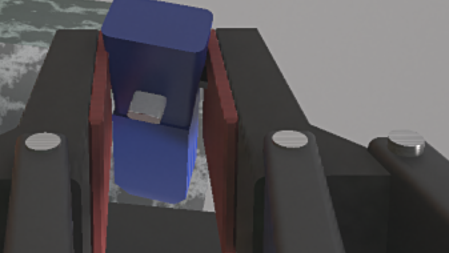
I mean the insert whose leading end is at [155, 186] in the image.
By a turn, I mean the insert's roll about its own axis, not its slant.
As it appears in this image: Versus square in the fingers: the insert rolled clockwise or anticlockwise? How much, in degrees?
15° clockwise

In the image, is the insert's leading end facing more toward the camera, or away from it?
Away
